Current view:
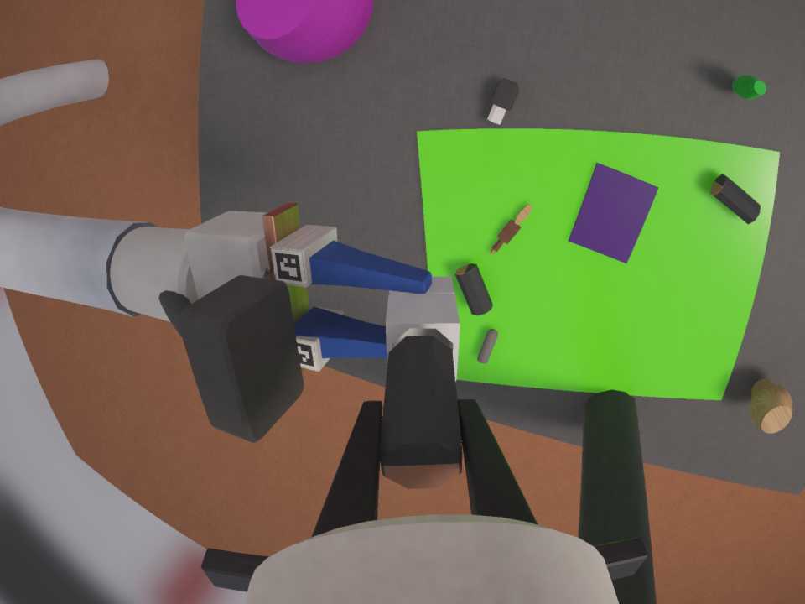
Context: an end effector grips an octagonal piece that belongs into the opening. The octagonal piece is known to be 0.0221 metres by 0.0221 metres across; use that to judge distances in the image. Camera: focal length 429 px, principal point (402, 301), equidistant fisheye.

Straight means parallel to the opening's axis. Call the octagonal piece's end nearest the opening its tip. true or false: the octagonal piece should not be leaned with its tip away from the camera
false
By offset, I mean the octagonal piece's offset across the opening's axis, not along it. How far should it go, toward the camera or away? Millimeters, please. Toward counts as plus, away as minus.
-2.5 mm
